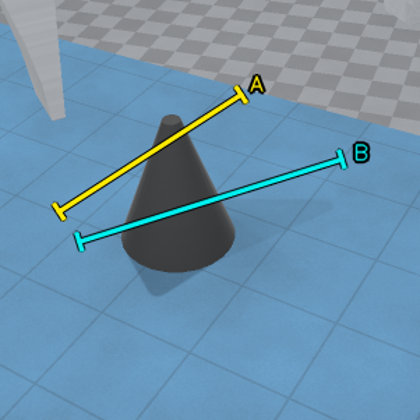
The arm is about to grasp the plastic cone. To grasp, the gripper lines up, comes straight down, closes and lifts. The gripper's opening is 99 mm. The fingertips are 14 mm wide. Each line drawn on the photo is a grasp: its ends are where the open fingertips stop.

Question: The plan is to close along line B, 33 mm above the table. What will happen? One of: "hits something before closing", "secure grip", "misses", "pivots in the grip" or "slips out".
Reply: misses
